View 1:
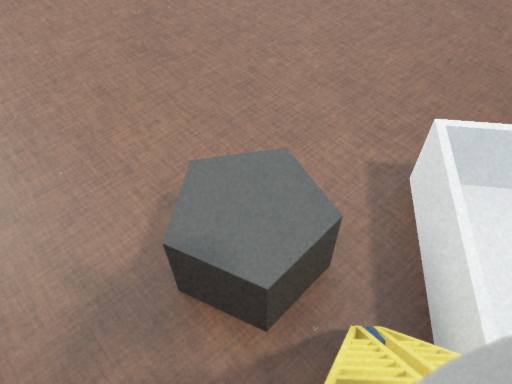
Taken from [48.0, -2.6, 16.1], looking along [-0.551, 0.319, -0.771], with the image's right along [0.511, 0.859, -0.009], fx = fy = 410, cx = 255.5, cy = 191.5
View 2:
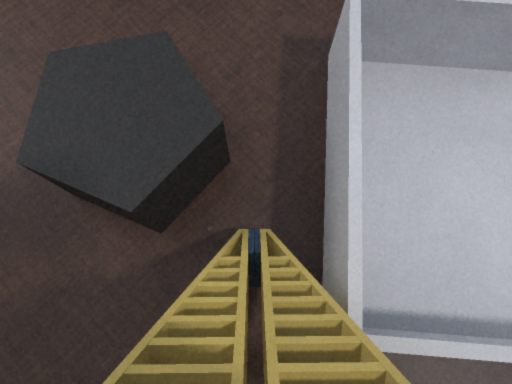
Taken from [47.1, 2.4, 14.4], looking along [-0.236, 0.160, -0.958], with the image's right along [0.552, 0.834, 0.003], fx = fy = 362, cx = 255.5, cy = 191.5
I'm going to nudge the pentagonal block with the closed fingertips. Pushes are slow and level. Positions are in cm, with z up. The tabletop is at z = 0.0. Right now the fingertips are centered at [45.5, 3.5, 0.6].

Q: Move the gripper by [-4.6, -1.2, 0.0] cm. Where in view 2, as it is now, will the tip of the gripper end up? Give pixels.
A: [166, 167]

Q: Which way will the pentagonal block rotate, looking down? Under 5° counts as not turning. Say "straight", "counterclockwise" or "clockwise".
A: straight
